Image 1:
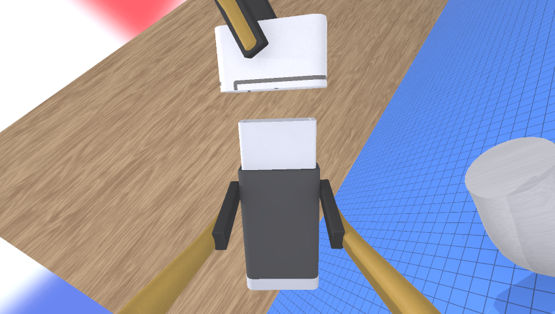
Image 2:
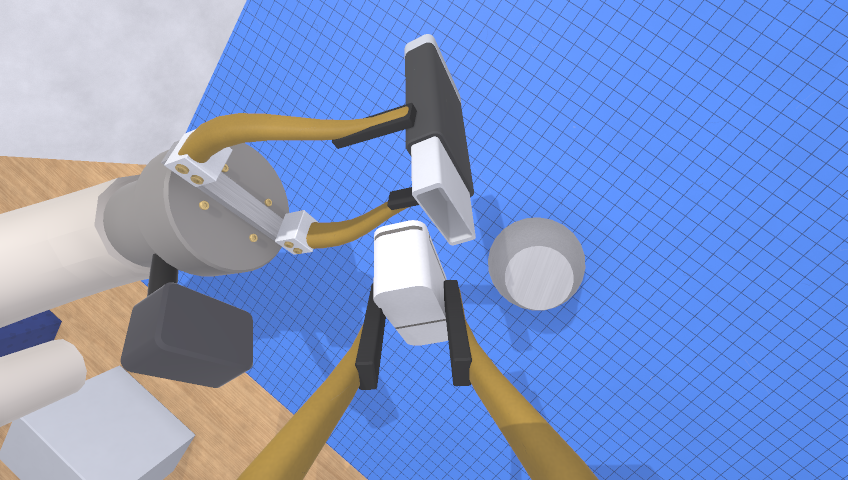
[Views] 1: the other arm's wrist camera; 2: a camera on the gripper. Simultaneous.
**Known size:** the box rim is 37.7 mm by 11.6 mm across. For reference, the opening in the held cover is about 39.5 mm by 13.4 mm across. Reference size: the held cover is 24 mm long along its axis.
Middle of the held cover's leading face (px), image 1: (273, 89)
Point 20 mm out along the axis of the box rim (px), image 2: (450, 262)
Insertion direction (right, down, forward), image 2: [-0.03, -0.82, 0.57]
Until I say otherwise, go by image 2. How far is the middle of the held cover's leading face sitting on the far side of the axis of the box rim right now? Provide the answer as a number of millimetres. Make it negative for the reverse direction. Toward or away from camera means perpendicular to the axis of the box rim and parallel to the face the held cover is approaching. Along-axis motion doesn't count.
+4.8
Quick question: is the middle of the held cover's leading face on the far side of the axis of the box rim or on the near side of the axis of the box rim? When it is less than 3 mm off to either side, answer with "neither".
Far side
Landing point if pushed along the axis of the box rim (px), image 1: (275, 124)
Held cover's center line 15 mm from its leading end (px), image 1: (271, 51)
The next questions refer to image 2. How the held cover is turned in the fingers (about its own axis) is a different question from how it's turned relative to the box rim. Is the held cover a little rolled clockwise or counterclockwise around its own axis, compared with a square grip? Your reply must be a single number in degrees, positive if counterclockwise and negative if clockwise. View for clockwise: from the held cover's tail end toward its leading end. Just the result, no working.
+12
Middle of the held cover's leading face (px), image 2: (413, 258)
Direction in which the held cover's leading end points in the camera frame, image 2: [-0.07, -0.80, 0.60]
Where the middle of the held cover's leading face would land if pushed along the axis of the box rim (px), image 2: (413, 227)
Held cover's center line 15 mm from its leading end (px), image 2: (416, 294)
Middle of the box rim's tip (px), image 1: (277, 120)
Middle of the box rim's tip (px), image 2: (446, 217)
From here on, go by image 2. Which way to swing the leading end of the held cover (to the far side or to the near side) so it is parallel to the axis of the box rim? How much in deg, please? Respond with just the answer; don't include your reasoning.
Near side, 2°
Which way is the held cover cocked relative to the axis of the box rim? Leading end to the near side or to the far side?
Far side
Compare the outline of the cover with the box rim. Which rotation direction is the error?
Clockwise
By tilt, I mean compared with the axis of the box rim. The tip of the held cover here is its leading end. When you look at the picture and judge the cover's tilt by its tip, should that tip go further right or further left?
The tip should go further right.
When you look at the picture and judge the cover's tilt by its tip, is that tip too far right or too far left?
The tip is too far left.
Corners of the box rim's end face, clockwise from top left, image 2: (410, 192), (440, 181), (476, 238), (450, 246)
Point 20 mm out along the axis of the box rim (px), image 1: (275, 77)
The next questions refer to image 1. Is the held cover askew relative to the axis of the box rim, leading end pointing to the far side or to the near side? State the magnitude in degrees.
Near side, 3°
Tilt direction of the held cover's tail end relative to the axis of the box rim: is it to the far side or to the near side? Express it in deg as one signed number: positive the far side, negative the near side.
+3
